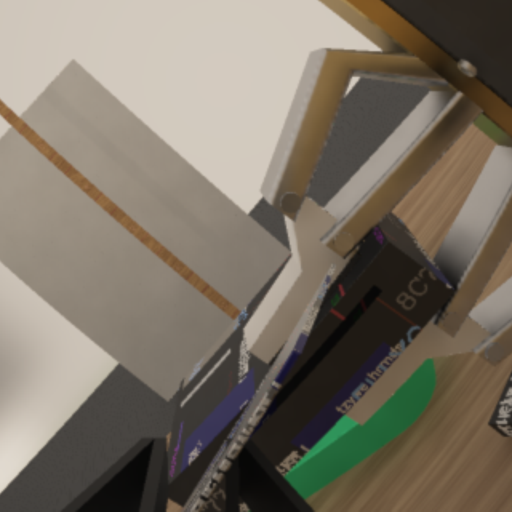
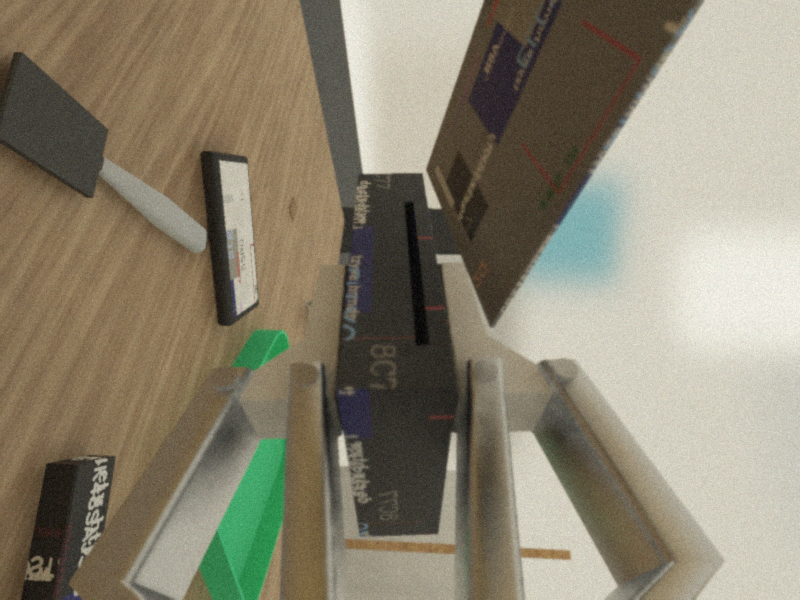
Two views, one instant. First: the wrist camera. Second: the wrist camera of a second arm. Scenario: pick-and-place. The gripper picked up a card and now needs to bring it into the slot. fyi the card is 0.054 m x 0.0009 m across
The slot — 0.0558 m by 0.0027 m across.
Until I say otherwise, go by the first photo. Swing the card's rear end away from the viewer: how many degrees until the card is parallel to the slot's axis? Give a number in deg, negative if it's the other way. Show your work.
Tip at (272, 369)
50 mm back along its center line: (229, 446)
If it were straight, that would be at (280, 511)
The difference has a component of 61.8 px toward the viewer
At about 5.08 px/mm, that's 61.8 / 5.08 = 12.2 mm
Its rear end leans asin(12.2 / 50) = 14° that way, so its tip points away from the viewer
So: 14
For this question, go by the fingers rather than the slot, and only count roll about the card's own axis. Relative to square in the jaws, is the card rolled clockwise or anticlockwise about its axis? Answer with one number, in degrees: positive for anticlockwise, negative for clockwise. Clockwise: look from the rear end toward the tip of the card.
-30
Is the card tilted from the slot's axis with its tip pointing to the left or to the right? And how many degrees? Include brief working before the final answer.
Tip at (272, 369)
50 mm back along its center line: (229, 446)
If it were straight, that would be at (280, 511)
The difference has a component of 43.7 px to the left
At about 6.57 px/mm, that's 43.7 / 6.57 = 6.7 mm
Its rear end leans asin(6.7 / 50) = 8° that way, so its tip points to the right
So: 8° right
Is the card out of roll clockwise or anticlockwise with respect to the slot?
anticlockwise
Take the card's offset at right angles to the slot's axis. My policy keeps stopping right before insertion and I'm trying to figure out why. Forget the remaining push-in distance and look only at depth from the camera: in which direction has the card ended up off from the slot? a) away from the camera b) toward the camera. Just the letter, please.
b
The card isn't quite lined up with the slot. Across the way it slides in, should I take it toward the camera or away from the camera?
away
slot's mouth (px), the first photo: (298, 378)
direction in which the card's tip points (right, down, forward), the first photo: [0.19, 0.15, 0.97]
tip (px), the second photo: (453, 234)
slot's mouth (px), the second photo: (414, 258)
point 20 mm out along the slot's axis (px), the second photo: (416, 177)
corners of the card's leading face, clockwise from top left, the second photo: (426, 173), (429, 173), (491, 322), (487, 322)
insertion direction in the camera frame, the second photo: [0.00, 0.76, 0.65]
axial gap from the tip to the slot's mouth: 6.7 mm
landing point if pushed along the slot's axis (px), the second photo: (451, 259)
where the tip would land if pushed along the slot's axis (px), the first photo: (271, 356)
